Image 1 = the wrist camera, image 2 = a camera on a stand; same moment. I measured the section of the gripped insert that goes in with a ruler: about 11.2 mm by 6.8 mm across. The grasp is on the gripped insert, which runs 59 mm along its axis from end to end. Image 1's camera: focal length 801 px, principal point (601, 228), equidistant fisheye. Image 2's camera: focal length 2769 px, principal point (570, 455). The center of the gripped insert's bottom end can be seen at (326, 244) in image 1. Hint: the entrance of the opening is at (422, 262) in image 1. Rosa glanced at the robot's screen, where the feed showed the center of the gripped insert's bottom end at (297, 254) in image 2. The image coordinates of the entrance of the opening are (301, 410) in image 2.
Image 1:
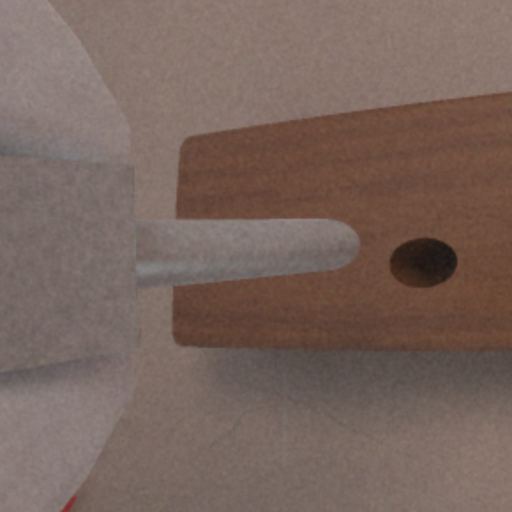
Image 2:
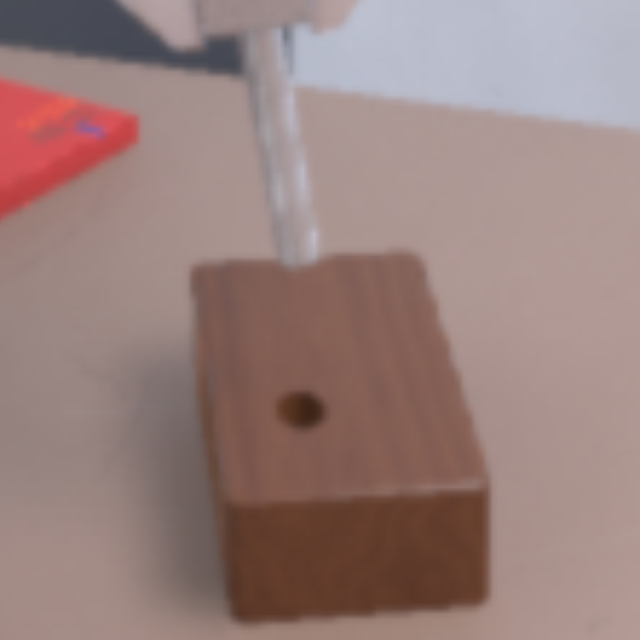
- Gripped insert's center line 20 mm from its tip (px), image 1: (229, 249)
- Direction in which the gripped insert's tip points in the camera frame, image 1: [0.25, -0.01, 0.97]
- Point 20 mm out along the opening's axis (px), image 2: (299, 301)
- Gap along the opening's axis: 28.3 mm
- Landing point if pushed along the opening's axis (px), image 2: (301, 409)
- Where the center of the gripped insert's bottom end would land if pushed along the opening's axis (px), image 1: (420, 263)

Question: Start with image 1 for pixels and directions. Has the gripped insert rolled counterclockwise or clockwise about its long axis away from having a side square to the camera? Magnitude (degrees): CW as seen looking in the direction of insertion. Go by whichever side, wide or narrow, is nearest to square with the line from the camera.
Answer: 1° clockwise

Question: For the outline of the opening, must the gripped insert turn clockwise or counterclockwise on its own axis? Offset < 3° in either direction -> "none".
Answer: none

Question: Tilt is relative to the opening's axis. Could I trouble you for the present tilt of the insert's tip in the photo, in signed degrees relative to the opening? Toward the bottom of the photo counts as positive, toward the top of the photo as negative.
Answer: -8°

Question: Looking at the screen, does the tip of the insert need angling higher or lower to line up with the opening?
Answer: Lower
